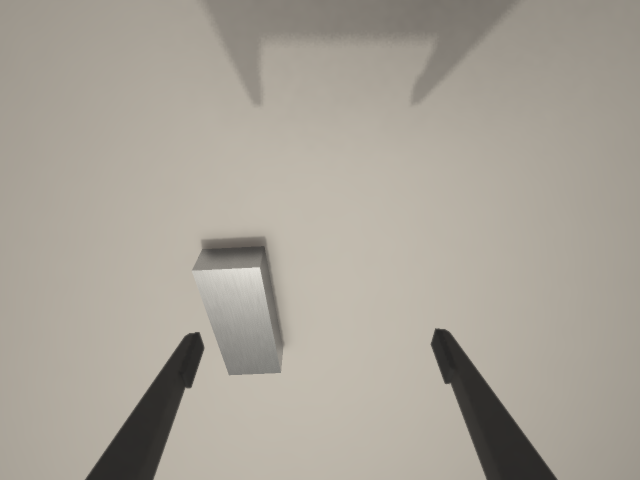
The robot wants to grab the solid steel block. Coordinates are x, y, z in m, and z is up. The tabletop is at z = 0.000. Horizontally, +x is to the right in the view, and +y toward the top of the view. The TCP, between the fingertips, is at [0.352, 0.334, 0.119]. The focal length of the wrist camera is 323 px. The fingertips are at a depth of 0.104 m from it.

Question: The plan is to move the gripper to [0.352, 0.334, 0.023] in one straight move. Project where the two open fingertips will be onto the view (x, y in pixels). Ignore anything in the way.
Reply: [250, 201] and [381, 199]

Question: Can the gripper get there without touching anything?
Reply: Yes.

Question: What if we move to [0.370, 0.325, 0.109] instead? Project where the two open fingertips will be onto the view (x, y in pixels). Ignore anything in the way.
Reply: [263, 331] and [466, 328]

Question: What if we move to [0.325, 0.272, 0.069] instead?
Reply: [201, 340] and [335, 338]
